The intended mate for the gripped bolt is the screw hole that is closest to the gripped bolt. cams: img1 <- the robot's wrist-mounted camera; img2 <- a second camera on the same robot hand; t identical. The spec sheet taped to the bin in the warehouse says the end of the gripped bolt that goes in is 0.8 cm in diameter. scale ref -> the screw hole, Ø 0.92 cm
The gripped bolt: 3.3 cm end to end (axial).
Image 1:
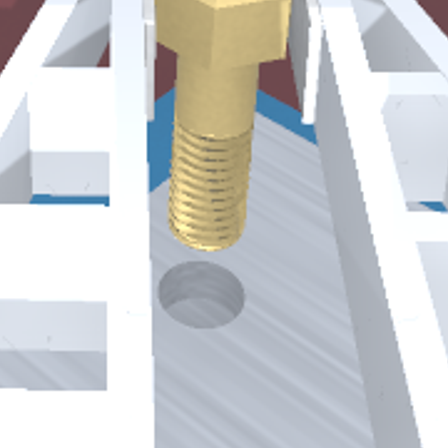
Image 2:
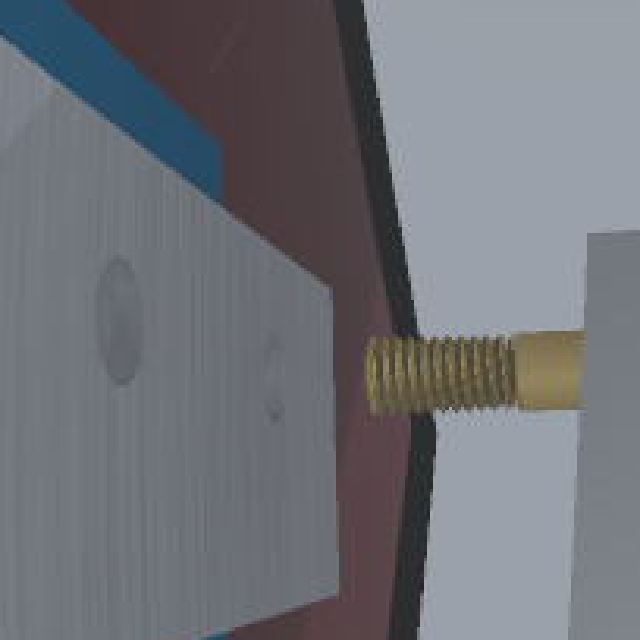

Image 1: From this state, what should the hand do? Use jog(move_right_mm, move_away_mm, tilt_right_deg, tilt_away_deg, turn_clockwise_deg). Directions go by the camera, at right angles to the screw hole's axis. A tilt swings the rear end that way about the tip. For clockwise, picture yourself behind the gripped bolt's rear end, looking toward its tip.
jog(-0.1, 0.2, -1, 0, 0)
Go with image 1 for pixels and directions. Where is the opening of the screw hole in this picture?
(201, 293)
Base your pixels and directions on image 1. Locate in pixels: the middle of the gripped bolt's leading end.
(205, 224)
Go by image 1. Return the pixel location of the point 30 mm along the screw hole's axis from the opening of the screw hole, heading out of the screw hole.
(212, 67)
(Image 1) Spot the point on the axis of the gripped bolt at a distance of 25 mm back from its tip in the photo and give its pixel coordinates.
(220, 25)
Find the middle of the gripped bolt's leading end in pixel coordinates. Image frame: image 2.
(372, 376)
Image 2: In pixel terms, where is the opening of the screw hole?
(274, 377)
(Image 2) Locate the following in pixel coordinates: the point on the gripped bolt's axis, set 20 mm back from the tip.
(573, 370)
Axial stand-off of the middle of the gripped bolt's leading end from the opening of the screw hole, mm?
10.1 mm
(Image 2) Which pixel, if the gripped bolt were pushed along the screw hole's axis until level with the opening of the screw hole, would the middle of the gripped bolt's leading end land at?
(274, 380)
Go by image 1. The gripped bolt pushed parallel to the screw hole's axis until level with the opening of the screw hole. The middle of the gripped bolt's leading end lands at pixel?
(202, 295)
